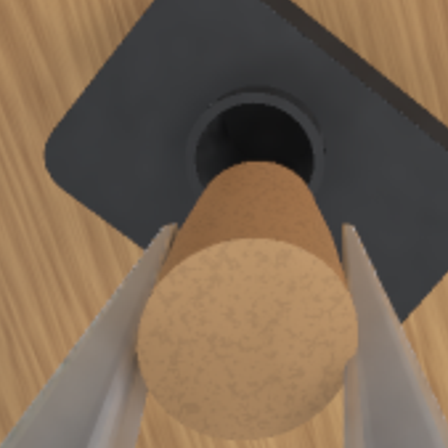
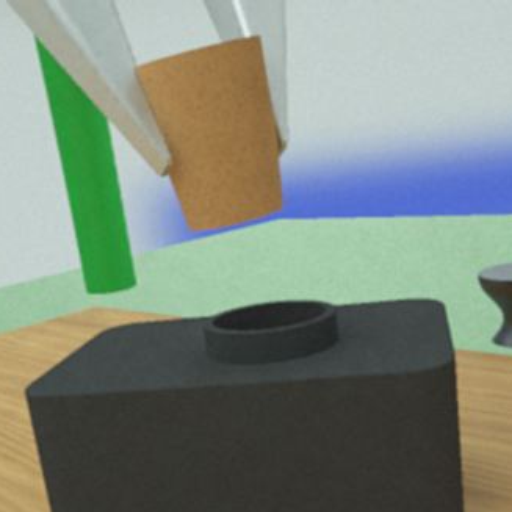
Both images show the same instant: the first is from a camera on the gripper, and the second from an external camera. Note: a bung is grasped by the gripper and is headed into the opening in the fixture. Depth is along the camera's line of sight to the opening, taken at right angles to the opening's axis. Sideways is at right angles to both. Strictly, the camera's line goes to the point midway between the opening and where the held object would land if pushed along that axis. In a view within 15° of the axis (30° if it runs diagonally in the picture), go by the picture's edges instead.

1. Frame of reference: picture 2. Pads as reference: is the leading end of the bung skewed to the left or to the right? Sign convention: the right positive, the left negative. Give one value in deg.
6
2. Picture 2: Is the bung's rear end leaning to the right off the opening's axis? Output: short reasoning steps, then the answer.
Leading end at (236, 217)
30 mm back along its center line: (208, 101)
If it were straight, that would be at (220, 99)
The difference has a component of 12.1 px to the left
At about 3.92 px/mm, that's 12.1 / 3.92 = 3.1 mm
Its rear end leans asin(3.1 / 30) = 6° that way, so its leading end points to the right
Answer: no
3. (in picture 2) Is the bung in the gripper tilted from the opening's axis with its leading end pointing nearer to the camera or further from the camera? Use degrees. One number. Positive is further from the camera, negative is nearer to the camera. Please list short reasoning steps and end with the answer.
If it were straight, the bung would be seen about 84° from end-on
It's seen about 82° from end-on
Its rear end leans 84 - 82 = 2° nearer to the camera, so its leading end points further from the camera
Answer: 2
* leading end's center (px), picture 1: (256, 218)
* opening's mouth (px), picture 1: (254, 160)
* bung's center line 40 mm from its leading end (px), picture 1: (250, 333)
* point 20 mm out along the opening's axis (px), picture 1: (242, 189)
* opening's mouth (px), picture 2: (269, 315)
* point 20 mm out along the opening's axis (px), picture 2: (260, 243)
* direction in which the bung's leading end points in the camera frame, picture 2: [0.23, 0.92, 0.32]
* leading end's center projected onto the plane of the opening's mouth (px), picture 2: (249, 317)
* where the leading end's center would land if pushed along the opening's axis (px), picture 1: (271, 173)
